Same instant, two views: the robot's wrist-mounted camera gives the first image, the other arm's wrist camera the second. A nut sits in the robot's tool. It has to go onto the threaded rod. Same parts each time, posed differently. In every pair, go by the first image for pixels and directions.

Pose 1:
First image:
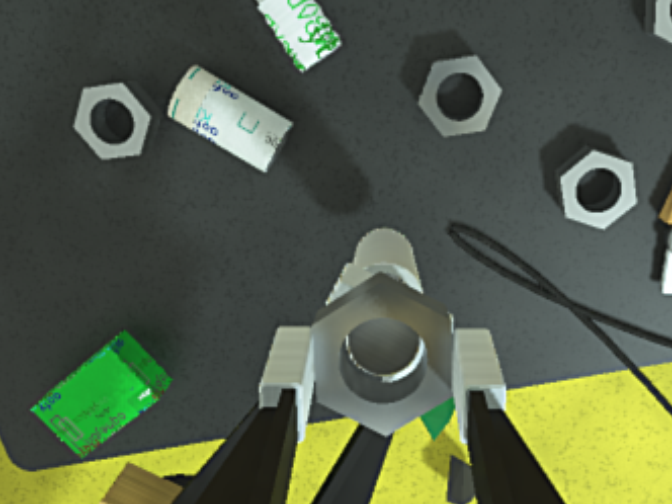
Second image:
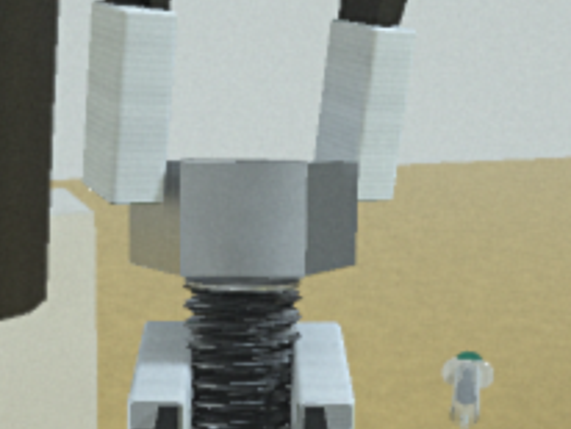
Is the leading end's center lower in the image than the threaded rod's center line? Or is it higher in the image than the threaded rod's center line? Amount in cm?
0.0 cm
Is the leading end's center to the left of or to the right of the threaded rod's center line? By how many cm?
0.0 cm
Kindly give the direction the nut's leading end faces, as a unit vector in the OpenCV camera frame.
[0.01, -0.21, 0.98]

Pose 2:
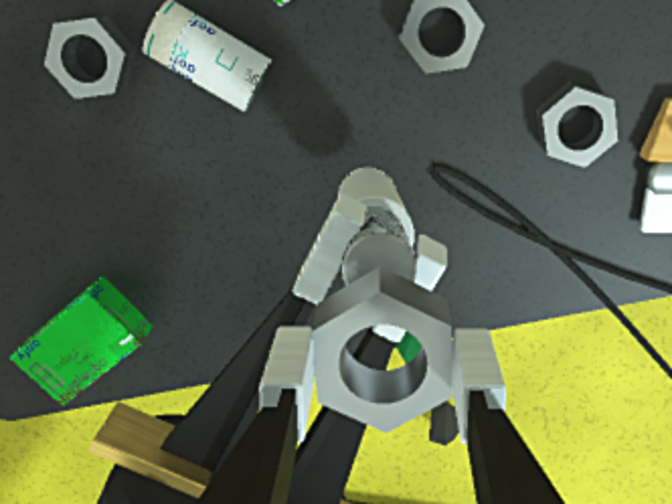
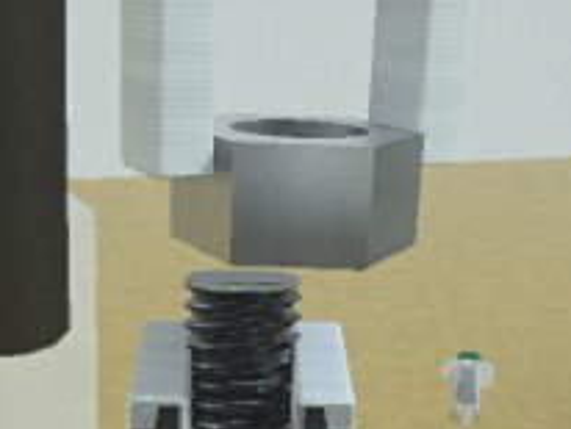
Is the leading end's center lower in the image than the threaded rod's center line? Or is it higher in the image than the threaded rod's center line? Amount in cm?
Lower, 1.5 cm
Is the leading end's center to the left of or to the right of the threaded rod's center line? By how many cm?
Right, 0.1 cm
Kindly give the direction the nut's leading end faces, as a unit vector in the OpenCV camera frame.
[0.01, -0.40, 0.92]

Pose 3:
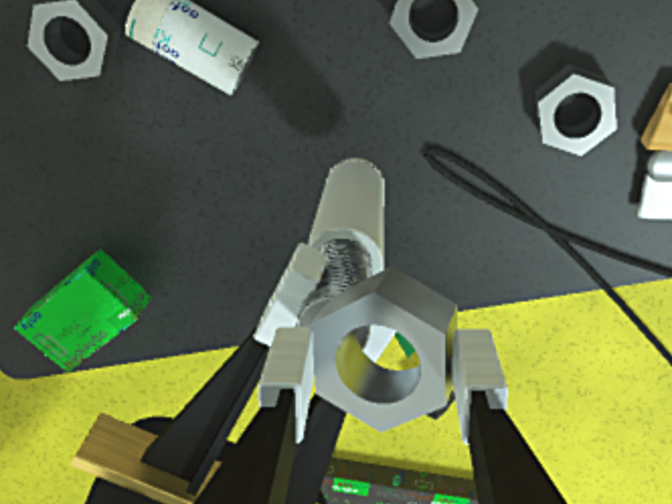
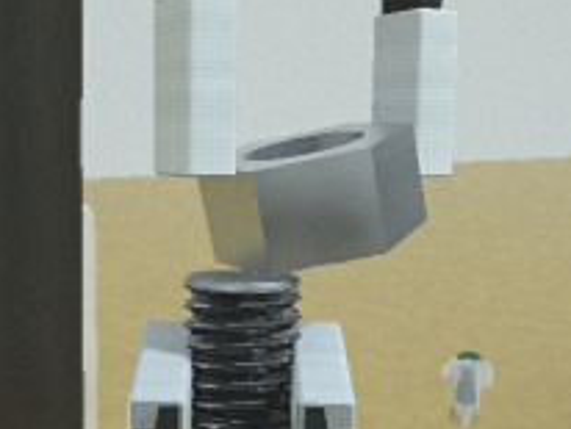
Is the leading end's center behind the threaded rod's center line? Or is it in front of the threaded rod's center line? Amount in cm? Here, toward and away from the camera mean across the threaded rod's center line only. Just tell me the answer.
In front, 0.3 cm
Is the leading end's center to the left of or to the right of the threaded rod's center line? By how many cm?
Right, 1.6 cm
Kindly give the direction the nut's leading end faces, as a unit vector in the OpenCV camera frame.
[0.26, -0.40, 0.88]

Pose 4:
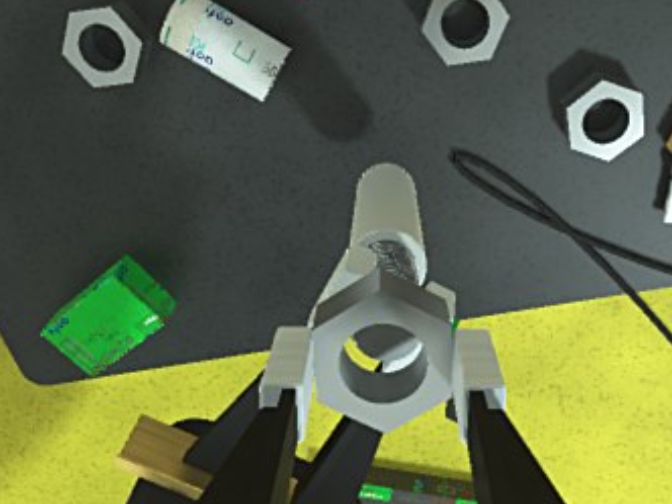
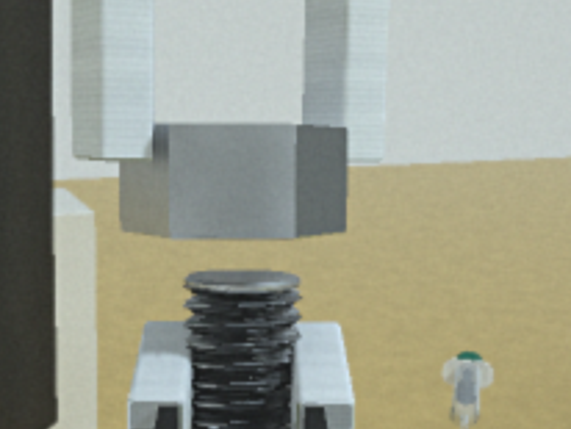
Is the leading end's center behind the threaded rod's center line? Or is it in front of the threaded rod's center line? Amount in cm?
In front, 0.1 cm
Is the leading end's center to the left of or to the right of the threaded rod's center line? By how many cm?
Left, 0.1 cm
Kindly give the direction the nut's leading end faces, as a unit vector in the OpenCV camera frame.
[0.00, -0.37, 0.93]
